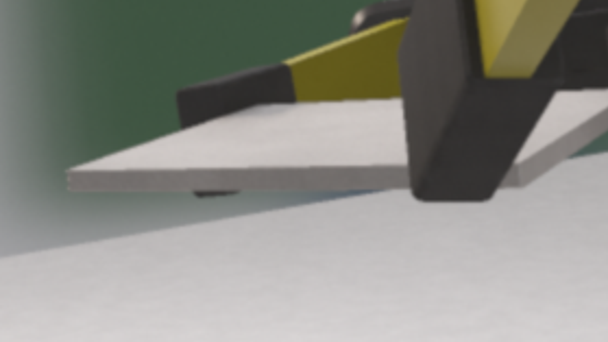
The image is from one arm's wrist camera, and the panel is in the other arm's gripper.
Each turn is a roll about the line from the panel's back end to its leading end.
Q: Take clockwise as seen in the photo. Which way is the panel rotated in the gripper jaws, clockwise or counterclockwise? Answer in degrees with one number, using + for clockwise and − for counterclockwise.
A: 4.8
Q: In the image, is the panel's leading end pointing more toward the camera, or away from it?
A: Toward
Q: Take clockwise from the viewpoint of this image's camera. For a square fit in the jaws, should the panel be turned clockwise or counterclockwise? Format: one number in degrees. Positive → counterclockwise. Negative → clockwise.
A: 4.8
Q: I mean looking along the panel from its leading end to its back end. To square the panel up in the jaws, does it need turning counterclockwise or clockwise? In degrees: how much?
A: 4.8° counterclockwise
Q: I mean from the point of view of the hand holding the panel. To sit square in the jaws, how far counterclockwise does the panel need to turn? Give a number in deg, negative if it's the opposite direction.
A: -4.8
